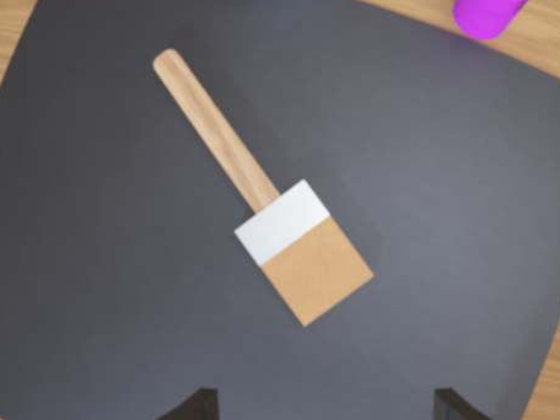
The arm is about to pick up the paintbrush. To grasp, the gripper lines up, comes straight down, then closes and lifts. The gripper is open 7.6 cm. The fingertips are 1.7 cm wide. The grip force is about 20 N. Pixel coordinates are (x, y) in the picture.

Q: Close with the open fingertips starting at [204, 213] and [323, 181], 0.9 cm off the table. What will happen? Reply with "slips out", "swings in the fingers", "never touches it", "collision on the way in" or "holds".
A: holds
